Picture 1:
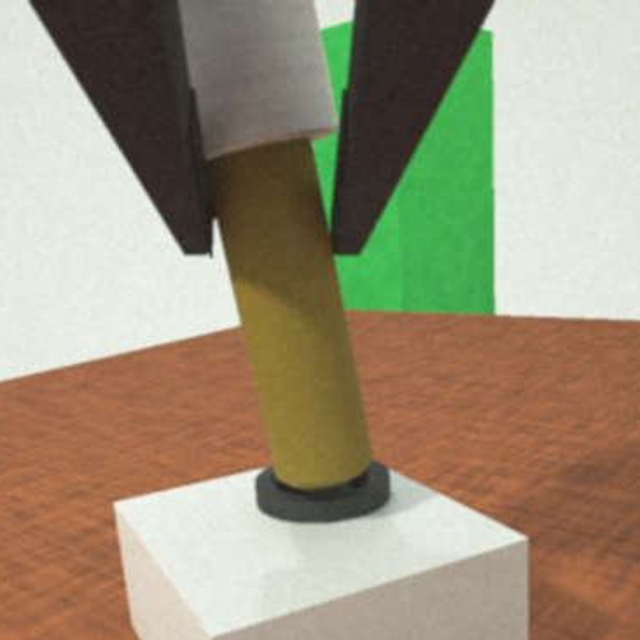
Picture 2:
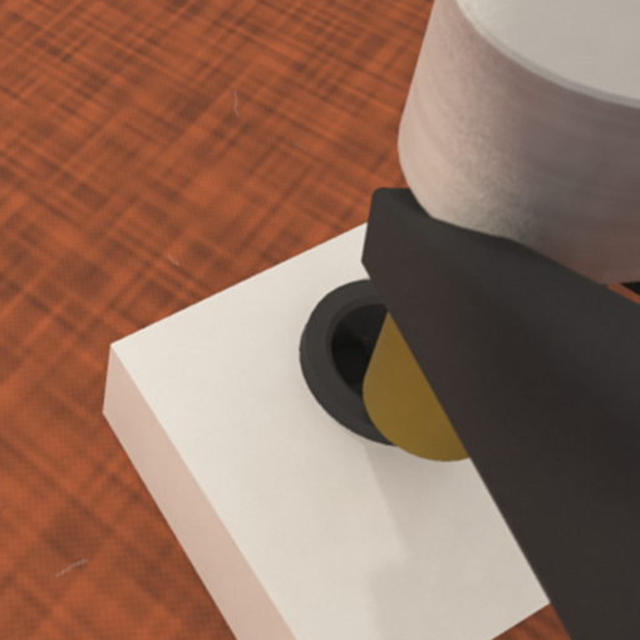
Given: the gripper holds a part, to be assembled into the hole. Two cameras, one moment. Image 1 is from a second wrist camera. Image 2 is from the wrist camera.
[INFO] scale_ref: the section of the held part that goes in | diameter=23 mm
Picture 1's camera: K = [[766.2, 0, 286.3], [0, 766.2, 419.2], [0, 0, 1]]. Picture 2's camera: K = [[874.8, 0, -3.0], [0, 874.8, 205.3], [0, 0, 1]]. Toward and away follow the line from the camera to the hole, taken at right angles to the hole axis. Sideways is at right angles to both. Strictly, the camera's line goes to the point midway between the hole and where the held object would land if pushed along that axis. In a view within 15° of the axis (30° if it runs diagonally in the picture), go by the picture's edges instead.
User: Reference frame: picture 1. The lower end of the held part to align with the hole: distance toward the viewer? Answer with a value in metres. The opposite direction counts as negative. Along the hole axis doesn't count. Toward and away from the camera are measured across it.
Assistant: -0.013
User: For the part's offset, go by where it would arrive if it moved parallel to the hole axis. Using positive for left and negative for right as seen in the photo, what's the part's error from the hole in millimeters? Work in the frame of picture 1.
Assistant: -1 mm
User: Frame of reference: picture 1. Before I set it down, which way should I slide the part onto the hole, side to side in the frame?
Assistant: Left
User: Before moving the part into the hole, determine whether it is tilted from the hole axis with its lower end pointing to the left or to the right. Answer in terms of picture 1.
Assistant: right
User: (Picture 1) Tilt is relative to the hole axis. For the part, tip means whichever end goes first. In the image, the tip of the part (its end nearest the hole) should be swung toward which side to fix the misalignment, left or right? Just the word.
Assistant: left
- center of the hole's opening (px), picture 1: (321, 476)
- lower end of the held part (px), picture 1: (325, 471)
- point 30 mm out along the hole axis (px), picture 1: (313, 357)
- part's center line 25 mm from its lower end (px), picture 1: (303, 367)
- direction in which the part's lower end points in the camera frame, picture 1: [0.21, 0.94, 0.26]
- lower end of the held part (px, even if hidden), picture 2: (429, 403)
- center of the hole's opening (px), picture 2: (394, 352)
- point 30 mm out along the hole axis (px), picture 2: (451, 272)
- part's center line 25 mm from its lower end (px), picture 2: (462, 340)
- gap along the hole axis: 0.006 m
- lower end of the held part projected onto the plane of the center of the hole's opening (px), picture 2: (418, 415)
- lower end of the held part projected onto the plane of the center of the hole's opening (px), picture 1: (327, 494)
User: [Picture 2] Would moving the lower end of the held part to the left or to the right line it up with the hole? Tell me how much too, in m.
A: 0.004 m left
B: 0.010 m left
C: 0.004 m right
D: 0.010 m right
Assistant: B
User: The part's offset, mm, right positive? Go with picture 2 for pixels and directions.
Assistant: 10 mm
